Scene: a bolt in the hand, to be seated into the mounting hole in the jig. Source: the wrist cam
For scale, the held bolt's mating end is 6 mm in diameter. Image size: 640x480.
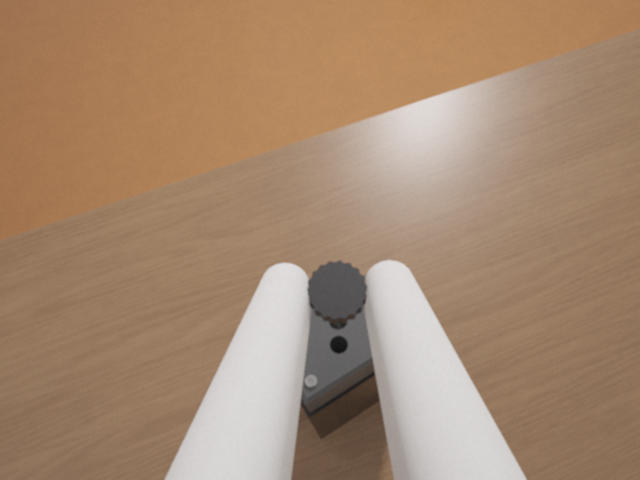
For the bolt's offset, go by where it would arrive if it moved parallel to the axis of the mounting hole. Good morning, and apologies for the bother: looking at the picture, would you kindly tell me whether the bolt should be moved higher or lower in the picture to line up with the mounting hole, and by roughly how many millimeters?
Lower, by 1 mm
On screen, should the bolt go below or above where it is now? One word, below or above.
below
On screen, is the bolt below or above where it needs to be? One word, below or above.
above
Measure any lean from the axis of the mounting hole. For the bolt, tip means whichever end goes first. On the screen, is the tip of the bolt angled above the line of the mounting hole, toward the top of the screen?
Yes
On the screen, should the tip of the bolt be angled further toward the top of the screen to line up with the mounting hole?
No
